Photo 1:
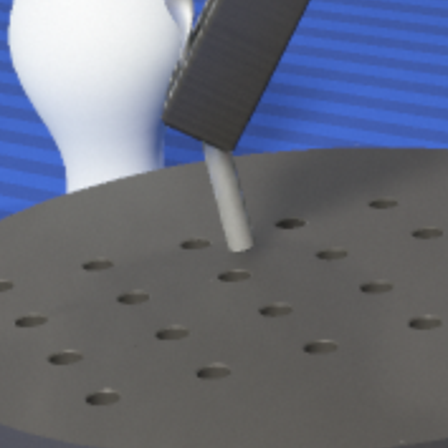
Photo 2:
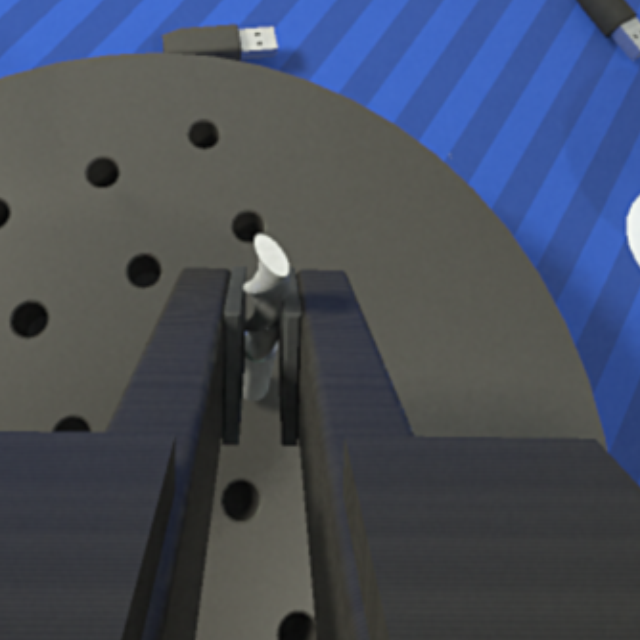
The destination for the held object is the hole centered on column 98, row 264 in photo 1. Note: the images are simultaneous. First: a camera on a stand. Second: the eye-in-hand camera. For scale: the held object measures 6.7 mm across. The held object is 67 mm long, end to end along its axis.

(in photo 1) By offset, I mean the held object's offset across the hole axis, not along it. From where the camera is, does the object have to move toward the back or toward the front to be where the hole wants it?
back
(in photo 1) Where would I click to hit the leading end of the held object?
[242, 247]
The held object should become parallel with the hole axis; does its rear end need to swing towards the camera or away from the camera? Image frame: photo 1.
Away
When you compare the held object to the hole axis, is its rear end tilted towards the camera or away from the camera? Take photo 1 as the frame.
Towards
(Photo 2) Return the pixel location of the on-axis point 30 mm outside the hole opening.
[262, 179]
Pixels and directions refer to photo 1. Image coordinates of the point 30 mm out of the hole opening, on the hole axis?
[85, 148]
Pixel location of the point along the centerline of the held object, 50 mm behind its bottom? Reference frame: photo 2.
[264, 302]
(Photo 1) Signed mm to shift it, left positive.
35.9 mm
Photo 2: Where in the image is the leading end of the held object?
[252, 385]
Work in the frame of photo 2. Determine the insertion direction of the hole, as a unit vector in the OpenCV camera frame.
[-0.13, 0.38, 0.91]
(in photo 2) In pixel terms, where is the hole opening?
[249, 226]
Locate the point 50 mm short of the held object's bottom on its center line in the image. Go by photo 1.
[193, 58]
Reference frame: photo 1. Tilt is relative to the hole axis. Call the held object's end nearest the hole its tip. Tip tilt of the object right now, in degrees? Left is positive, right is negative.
-9.1°
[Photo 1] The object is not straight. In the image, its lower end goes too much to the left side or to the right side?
right
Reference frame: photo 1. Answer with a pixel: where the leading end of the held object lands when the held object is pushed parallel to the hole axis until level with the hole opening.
[243, 255]
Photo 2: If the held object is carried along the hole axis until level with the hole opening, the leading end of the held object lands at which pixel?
[251, 386]
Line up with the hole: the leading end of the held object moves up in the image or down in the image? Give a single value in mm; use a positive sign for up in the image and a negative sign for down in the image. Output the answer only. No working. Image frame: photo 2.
36.0
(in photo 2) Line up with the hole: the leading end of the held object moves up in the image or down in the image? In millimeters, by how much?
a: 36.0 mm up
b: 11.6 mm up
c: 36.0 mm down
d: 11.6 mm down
a
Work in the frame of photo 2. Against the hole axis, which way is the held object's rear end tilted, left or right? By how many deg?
Left, 3.5°
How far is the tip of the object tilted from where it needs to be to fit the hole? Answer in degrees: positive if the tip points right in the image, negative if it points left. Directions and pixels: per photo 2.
+3.5°
